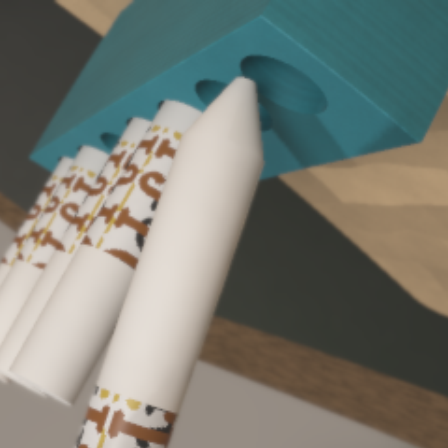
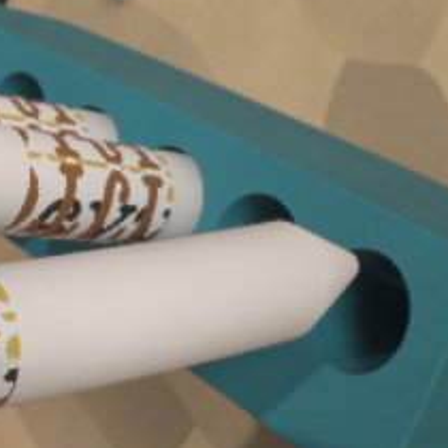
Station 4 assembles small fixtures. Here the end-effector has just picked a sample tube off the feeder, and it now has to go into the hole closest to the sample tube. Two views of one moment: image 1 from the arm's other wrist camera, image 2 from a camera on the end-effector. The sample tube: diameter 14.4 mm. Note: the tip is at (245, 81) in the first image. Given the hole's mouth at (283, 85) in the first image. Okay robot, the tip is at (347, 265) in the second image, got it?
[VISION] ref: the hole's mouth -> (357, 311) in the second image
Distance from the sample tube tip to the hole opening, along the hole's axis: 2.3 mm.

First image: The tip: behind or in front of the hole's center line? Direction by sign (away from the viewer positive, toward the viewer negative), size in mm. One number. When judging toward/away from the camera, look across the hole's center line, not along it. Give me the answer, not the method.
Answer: 1.2

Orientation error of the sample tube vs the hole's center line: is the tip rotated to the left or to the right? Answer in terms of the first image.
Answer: Left

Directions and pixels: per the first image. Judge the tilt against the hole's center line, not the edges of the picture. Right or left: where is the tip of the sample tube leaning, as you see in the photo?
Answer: left

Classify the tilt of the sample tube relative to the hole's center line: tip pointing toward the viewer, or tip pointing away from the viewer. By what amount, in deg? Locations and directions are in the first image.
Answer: Toward, 6 degrees

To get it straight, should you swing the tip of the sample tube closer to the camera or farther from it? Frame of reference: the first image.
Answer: farther
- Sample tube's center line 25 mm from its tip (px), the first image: (199, 217)
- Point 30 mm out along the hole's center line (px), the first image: (199, 232)
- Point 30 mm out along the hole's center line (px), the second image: (218, 310)
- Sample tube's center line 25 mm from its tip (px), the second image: (211, 295)
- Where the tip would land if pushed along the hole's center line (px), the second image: (356, 266)
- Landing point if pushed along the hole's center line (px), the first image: (252, 71)

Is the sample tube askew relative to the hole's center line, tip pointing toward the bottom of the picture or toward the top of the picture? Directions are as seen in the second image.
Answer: Up

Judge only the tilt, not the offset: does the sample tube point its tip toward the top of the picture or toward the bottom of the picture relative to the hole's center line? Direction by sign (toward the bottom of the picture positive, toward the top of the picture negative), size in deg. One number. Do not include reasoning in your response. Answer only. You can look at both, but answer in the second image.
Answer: -10
